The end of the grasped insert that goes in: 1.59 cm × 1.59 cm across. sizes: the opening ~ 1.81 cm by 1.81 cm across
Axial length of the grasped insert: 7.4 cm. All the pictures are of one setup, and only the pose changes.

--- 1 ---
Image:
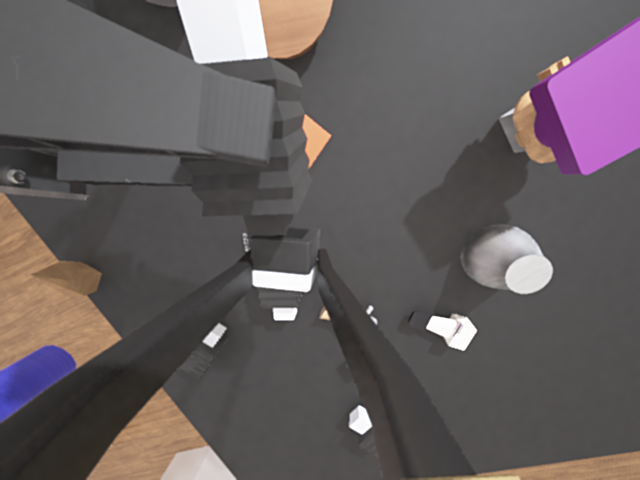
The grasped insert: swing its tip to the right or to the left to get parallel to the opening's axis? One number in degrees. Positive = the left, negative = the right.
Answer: 9
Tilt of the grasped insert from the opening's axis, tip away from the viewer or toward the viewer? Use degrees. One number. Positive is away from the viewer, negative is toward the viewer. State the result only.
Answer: 13
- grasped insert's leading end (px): [272, 226]
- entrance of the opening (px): [288, 232]
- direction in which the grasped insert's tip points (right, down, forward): [0.06, 0.85, 0.53]

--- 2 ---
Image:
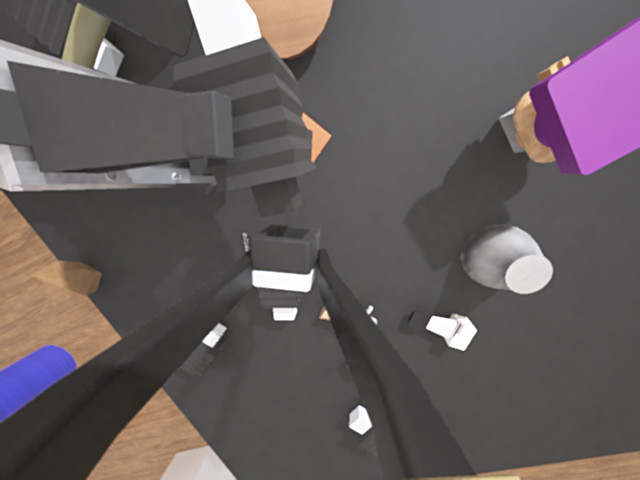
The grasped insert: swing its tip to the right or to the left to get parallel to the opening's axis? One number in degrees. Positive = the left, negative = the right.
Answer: 15
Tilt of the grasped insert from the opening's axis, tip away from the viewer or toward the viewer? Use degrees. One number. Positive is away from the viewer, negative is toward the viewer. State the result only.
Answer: 1
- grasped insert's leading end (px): [282, 209]
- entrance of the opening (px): [288, 232]
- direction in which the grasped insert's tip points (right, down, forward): [0.20, 0.91, 0.36]

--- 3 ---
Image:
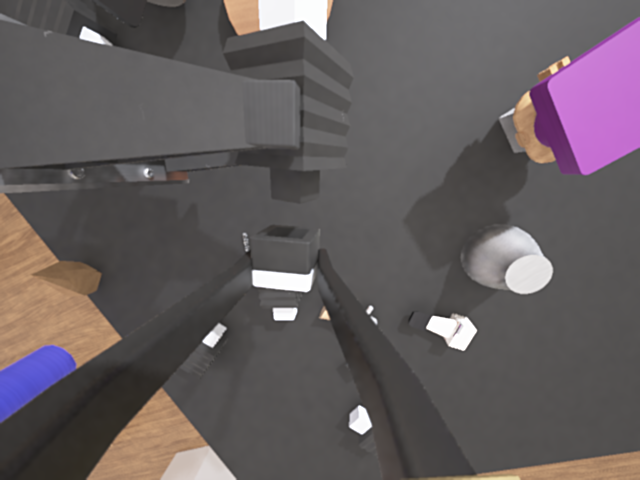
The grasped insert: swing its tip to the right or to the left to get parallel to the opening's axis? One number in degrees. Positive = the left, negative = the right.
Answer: 1
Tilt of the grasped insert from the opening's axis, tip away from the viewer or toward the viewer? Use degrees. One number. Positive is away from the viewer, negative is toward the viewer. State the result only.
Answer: 4
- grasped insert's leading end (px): [295, 199]
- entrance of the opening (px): [288, 232]
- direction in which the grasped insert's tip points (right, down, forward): [-0.05, 0.93, 0.37]

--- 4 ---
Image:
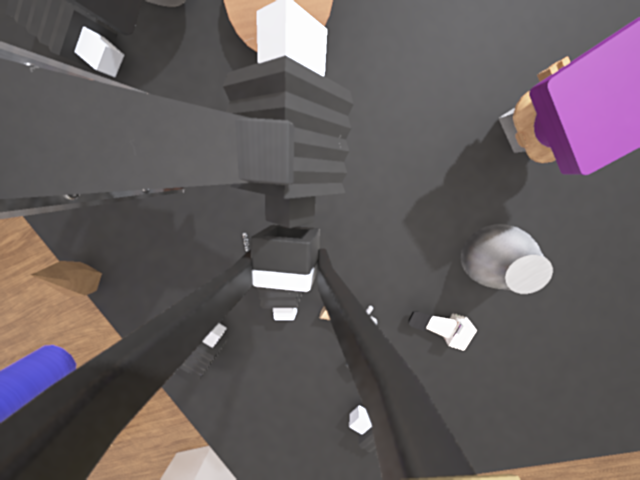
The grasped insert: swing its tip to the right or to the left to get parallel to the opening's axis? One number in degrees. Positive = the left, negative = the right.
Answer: -1
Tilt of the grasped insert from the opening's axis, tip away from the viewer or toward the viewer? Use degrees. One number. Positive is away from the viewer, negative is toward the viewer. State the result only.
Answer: 2
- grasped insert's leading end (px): [290, 221]
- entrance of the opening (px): [288, 232]
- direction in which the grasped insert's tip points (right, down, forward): [-0.07, 0.94, 0.33]

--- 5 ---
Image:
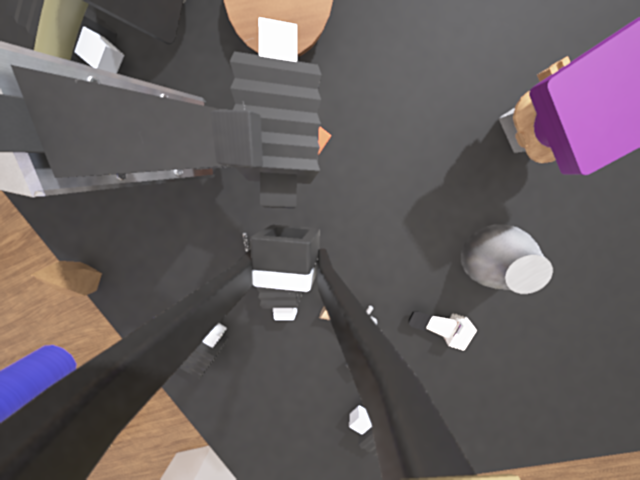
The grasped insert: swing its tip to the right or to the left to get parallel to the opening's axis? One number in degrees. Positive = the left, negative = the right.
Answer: -1
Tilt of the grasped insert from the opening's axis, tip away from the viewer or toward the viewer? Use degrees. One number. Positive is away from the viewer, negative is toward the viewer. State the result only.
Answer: -11
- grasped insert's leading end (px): [279, 207]
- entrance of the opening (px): [288, 232]
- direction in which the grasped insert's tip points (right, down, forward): [-0.02, 0.99, 0.10]

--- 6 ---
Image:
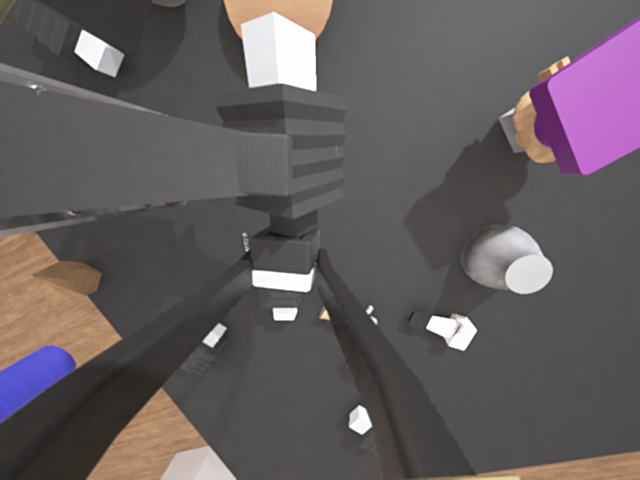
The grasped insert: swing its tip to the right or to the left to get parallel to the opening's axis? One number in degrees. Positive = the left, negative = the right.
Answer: 4
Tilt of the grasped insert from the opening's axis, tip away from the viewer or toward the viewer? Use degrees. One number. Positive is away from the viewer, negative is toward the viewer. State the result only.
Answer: 8
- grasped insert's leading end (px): [294, 229]
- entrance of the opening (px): [288, 232]
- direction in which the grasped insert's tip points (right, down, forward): [0.00, 0.90, 0.44]

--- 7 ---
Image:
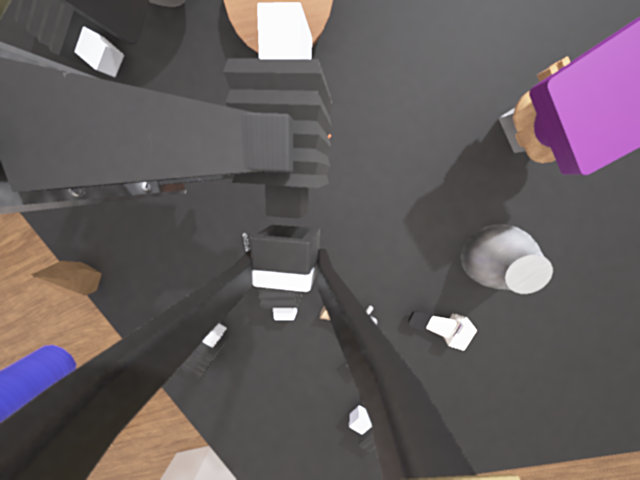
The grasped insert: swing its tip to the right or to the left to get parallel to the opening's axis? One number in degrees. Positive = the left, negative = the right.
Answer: 0
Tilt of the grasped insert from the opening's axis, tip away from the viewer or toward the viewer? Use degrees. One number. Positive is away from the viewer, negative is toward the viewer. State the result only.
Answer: 0
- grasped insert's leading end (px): [288, 214]
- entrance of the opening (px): [288, 232]
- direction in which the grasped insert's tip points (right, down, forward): [-0.05, 0.95, 0.30]

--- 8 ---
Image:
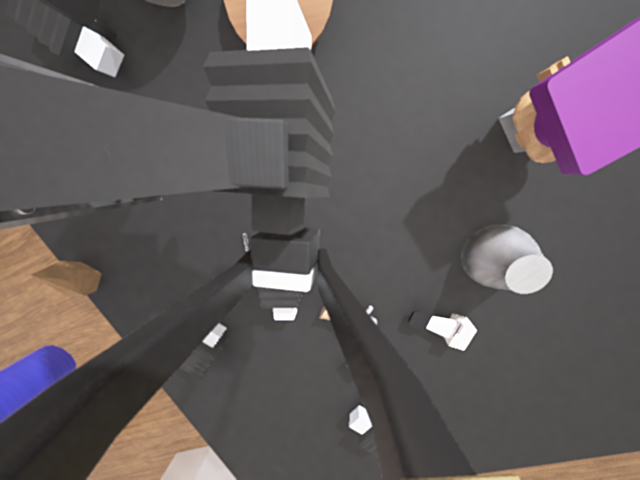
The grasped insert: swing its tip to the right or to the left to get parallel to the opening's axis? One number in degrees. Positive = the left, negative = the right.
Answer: -2
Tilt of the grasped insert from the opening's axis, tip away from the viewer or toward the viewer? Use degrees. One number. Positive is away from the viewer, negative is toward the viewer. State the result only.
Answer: -5
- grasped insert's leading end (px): [279, 230]
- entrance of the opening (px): [288, 232]
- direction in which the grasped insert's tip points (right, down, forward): [-0.06, 0.97, 0.22]
